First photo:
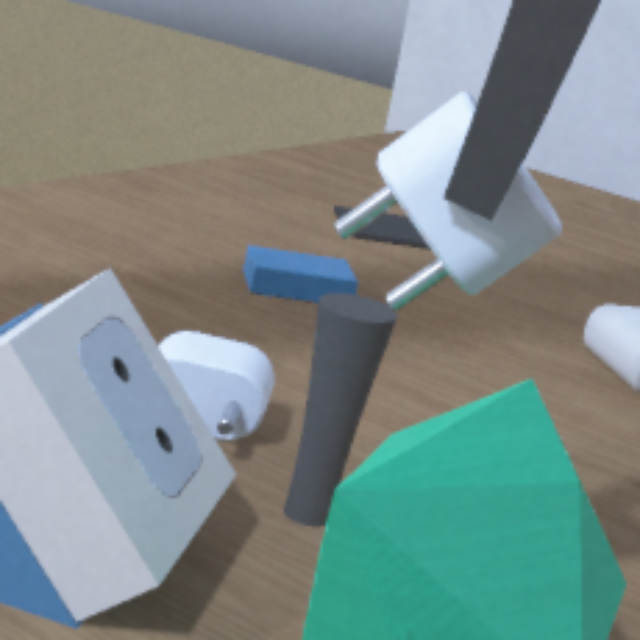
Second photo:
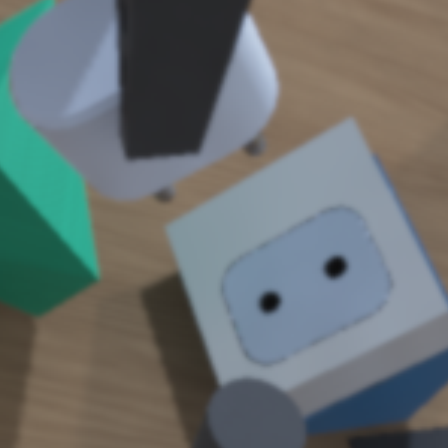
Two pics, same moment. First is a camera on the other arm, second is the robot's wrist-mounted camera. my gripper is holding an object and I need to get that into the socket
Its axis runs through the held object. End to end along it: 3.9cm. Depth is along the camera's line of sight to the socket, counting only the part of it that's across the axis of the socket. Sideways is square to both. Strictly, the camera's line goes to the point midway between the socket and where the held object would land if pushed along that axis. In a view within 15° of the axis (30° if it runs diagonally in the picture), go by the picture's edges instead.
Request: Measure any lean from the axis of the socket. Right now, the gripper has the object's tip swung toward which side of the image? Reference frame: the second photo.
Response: Left
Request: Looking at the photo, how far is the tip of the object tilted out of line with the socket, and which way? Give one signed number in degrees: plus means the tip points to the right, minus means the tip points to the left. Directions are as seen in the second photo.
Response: -3°
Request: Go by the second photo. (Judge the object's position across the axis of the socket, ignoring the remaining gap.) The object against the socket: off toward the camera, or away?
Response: toward the camera
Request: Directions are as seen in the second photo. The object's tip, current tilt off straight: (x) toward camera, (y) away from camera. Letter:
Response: y
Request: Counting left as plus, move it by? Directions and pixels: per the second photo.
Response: 1.2 mm
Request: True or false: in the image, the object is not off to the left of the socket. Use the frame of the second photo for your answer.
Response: True
